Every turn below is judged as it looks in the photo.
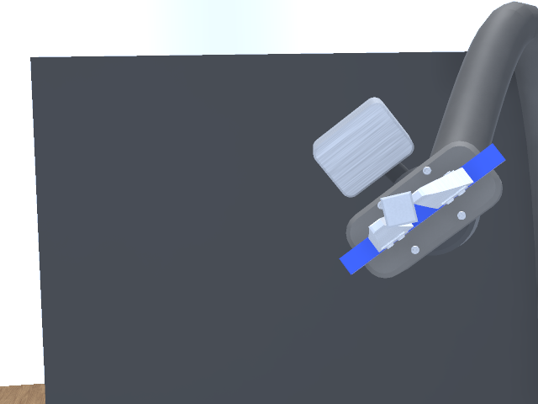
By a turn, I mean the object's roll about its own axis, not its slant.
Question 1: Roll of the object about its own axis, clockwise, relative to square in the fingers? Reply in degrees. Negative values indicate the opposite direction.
24.1
